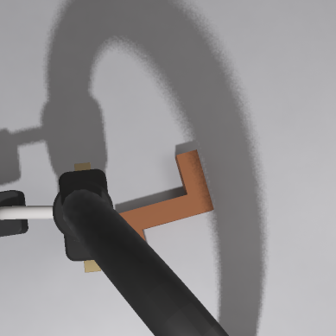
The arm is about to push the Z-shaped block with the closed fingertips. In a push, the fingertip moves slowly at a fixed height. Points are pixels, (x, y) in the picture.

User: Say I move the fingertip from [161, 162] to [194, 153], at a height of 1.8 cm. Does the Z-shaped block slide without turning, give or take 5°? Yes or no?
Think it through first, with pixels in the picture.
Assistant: In the picture, it goes mostly right.
The center of mass is at [164, 212].
The push's line passes above the center of mass.
Pushing right, above the center of mass, turns it clockwise.
Answer: No
